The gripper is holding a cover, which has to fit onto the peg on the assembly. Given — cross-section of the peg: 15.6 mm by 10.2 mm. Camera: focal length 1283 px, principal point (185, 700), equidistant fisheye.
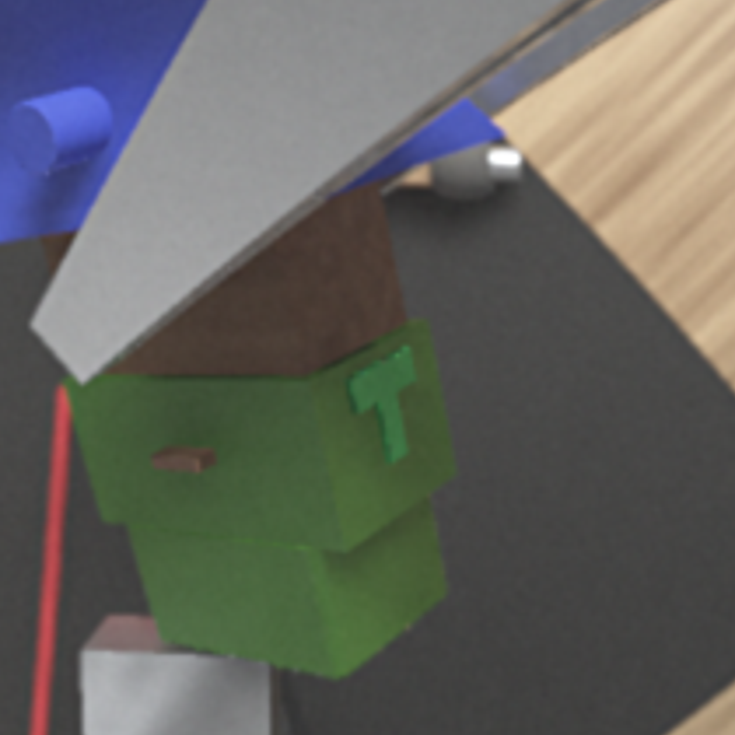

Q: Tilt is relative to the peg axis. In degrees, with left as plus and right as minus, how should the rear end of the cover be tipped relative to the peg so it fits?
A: -13°
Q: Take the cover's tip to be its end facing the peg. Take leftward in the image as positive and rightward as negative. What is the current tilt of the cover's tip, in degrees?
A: -13°
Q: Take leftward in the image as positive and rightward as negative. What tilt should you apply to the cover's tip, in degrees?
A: 13°
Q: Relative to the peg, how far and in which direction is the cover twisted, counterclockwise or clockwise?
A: It's twisted 36° clockwise.
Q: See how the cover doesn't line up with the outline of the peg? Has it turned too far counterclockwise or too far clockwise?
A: clockwise
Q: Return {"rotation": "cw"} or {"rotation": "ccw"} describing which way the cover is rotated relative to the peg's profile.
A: {"rotation": "cw"}
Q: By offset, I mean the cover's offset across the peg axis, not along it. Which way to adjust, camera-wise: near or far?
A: Far.
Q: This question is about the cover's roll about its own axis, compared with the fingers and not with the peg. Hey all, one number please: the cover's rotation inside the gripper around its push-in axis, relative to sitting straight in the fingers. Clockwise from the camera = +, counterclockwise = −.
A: 13°
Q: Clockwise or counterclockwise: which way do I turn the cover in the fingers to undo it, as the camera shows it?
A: counterclockwise
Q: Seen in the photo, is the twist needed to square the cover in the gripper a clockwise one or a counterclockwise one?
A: It's a counterclockwise twist.
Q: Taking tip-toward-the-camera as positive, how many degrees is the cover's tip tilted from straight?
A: -9 degrees
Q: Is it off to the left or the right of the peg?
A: right
